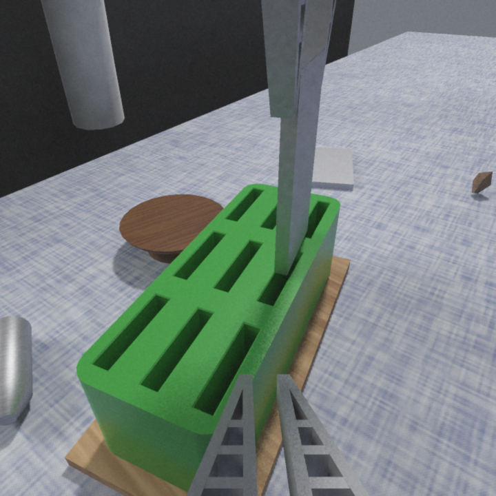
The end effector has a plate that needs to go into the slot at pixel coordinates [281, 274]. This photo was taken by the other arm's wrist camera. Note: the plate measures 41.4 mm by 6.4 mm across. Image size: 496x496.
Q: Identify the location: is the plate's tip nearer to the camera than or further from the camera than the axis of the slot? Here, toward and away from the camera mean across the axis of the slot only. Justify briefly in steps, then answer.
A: Lower end at (291, 250), slot at (281, 274)
Gap along the axis ≈ 2.2 mm
Pushed straight in, it lands at (291, 253)
Its miss has a component of 21.9 px further from the camera
Scale that way ≈ 1.22 px/mm
Offset = 21.9 / 1.22 = 18.0 mm
So: Further

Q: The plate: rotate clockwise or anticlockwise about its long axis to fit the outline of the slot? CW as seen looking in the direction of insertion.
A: Clockwise

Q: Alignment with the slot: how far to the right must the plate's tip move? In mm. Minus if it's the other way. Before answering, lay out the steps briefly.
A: Lower end at (291, 250), slot at (281, 274)
Gap along the axis ≈ 2.2 mm
Pushed straight in, it lands at (291, 253)
Its miss has a component of 8.4 px to the right
Scale that way ≈ 2.0 px/mm
Offset = 8.4 / 2.0 = 4.2 mm
So: -4.2

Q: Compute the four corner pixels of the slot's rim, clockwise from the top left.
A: (288, 249), (302, 252), (273, 305), (257, 300)

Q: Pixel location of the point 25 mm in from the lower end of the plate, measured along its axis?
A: (294, 208)

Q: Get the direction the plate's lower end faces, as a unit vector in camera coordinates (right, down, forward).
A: [0.02, 0.80, 0.59]

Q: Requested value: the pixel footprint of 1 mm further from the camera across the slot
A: 1.3

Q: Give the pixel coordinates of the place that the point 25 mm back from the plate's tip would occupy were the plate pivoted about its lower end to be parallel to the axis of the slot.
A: (294, 208)
